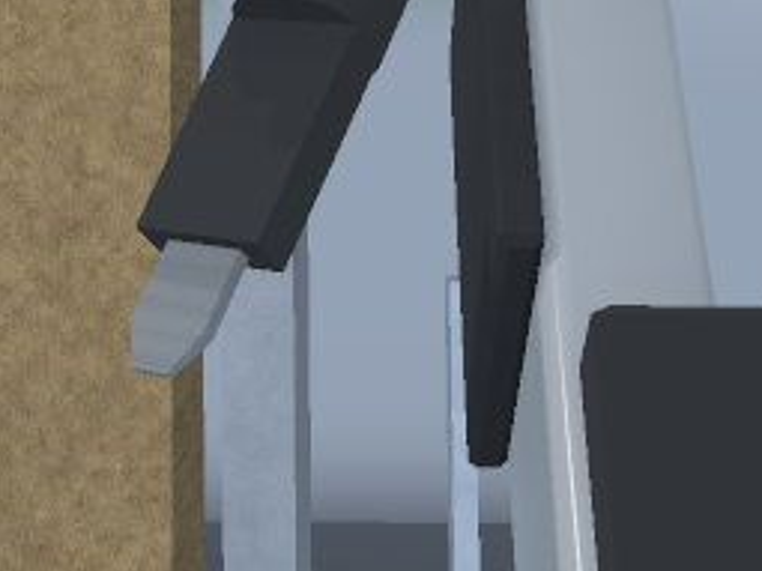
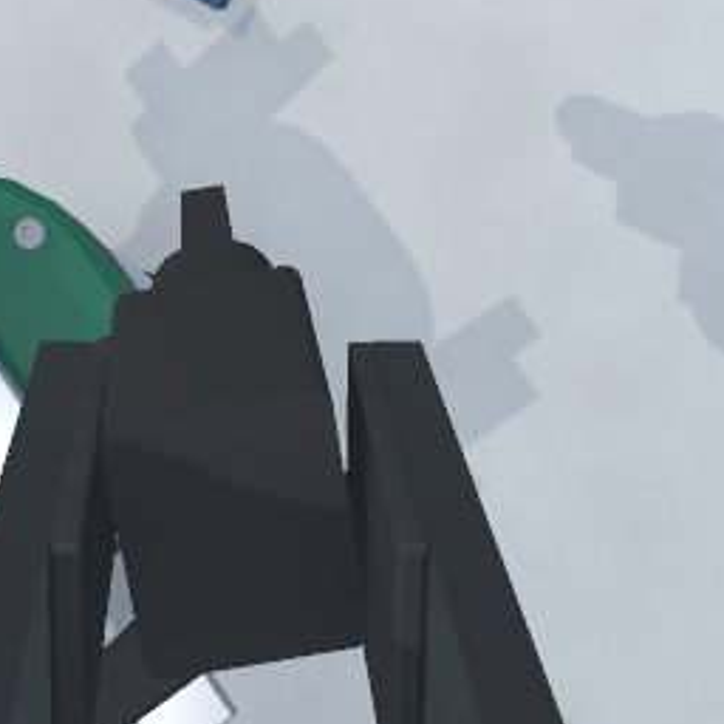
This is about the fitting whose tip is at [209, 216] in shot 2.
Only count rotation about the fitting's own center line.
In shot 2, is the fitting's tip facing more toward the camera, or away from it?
away

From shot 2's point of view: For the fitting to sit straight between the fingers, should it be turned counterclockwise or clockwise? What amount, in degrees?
clockwise, 9.8°
